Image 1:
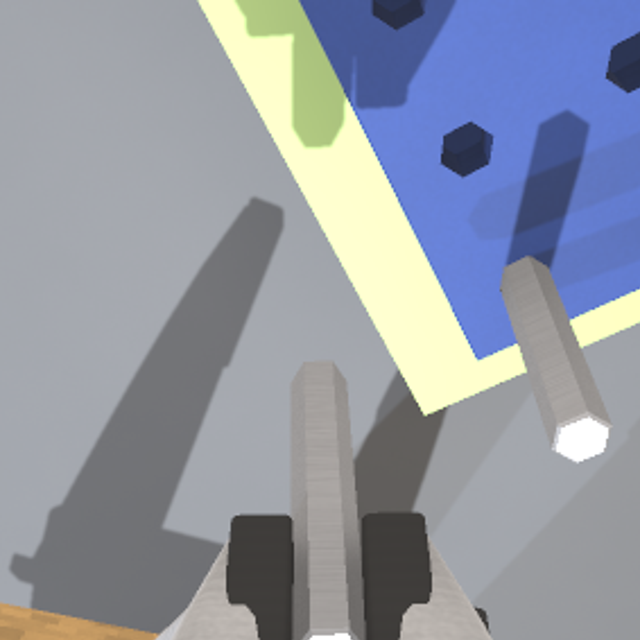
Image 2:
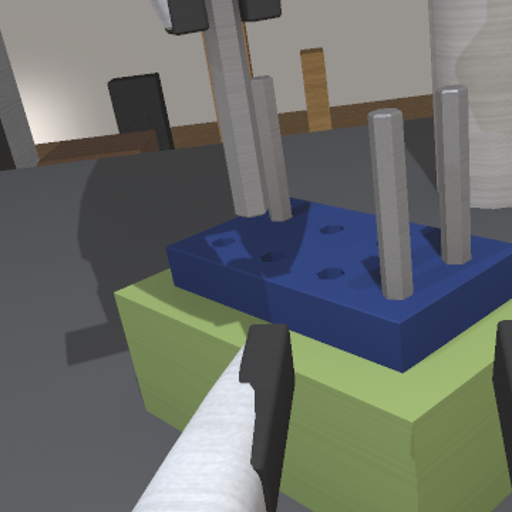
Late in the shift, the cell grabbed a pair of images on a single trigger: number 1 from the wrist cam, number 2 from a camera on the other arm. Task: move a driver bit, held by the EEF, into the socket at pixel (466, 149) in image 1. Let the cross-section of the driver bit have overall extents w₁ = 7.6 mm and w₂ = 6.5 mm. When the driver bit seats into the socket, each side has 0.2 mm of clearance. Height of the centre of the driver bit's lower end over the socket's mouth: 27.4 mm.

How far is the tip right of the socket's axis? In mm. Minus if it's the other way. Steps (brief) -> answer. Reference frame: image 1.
Tip at (318, 380), socket at (466, 149)
Gap along the axis ≈ 27.4 mm
Pushed straight in, it lands at (314, 287)
Its miss has a component of 172.6 px left
Scale that way ≈ 6.94 px/mm
Offset = 172.6 / 6.94 = 24.9 mm
=> -24.9

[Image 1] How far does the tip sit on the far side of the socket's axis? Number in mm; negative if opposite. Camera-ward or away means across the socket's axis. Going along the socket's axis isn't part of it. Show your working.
Image 1: tip at (318, 380), socket at (466, 149)
Image 2: tip at (253, 212), socket at (330, 273)
Let g be the gap along the axis, d the offset away from image 1's camera, and s the offset to the right in image 1
s ≈ -24.9 mm
In image 1 it looks 20.1 mm out along the axis: 0.37 g + 0.91 d + 0.18 s = 20.1
In image 2 it looks 14.9 mm out along the axis: 0.92 g - 0.36 d + 0.18 s = 14.9
Solving: g = 27.3 mm, d = 15.9 mm
=> 15.9

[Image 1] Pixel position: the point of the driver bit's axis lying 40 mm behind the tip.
(326, 575)

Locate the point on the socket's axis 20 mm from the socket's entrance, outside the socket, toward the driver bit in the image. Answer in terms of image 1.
(486, 207)

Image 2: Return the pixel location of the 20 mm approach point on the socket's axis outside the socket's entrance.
(321, 200)

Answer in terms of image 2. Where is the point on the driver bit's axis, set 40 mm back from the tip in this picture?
(219, 9)

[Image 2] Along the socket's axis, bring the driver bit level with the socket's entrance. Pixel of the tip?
(271, 325)

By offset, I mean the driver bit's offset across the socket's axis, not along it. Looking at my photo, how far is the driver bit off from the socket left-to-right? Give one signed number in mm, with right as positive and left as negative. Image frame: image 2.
-16.0 mm
